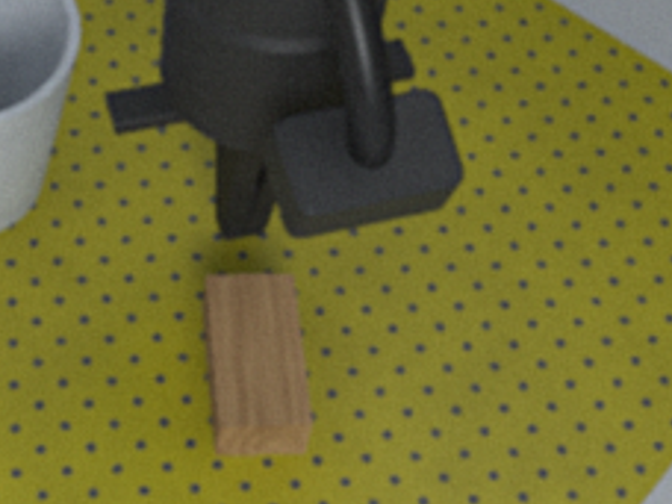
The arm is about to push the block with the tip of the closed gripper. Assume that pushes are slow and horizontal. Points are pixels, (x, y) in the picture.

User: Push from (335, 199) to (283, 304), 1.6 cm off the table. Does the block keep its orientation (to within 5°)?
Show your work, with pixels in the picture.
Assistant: In the picture, it goes mostly down.
The center of mass is at (255, 363). Projected to the push's height, it's at (256, 354).
The push's line passes through the center of mass.
Pushing down, through the center of mass, slides it with almost no turn.
Answer: Yes
